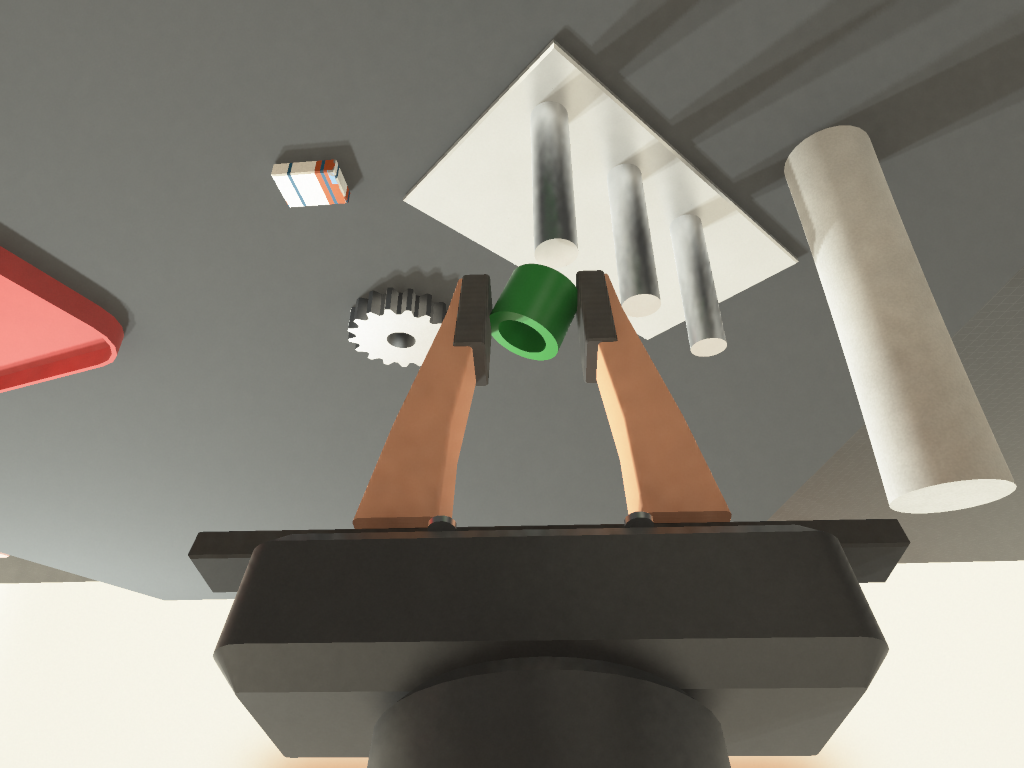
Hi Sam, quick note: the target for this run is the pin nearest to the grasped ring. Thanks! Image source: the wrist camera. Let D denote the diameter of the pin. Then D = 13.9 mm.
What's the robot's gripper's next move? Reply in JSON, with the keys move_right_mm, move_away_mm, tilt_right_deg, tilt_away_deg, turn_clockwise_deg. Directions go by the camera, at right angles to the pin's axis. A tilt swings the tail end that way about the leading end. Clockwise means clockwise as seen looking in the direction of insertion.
{"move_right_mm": 3.7, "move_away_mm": 0.5, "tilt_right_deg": 24, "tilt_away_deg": 1, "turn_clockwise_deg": 0}
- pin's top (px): [556, 253]
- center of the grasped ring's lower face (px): [546, 289]
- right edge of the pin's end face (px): [578, 252]
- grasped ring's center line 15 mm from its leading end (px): [526, 327]
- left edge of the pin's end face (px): [534, 255]
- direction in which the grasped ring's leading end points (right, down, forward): [0.40, -0.81, 0.42]
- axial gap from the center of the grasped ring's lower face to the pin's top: 14.2 mm
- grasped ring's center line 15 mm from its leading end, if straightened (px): [547, 330]
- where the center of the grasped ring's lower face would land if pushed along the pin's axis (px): [544, 253]
